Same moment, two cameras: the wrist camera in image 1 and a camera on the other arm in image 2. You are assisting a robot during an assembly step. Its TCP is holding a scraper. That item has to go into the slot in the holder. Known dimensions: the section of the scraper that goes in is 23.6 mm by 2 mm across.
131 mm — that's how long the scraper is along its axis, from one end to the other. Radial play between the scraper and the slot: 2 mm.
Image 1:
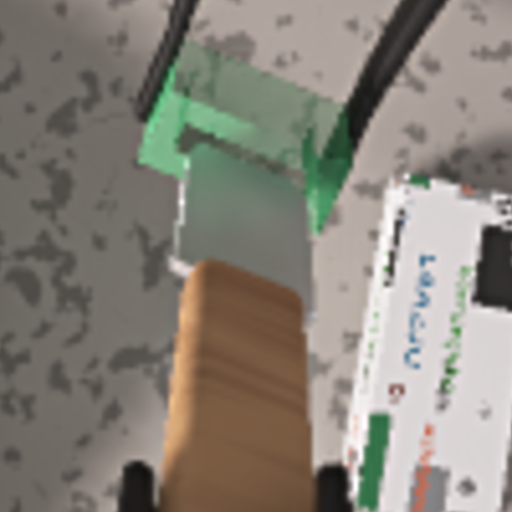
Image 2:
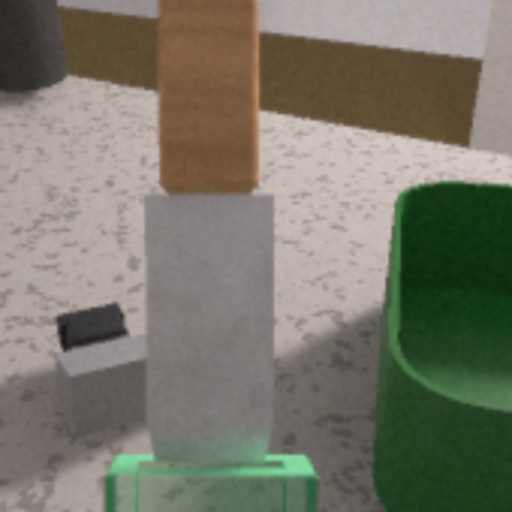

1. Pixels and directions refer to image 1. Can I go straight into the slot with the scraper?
Yes. It's lined up and straight, so slide it straight in.
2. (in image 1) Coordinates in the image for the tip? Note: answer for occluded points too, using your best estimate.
(247, 164)
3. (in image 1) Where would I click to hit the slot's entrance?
(246, 164)
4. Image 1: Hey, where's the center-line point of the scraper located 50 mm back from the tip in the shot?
(243, 294)
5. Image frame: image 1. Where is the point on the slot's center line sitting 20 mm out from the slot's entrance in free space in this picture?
(244, 209)
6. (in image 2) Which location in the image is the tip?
(209, 462)
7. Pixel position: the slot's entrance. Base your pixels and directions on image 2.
(210, 464)
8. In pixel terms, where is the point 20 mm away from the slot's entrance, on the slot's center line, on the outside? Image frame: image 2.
(210, 358)
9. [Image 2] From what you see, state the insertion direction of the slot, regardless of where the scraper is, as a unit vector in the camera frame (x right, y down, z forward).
[0.00, 1.00, 0.03]
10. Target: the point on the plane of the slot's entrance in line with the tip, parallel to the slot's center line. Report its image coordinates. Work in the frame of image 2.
(209, 465)
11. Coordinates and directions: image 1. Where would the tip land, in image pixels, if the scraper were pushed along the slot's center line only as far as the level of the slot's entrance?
(247, 163)
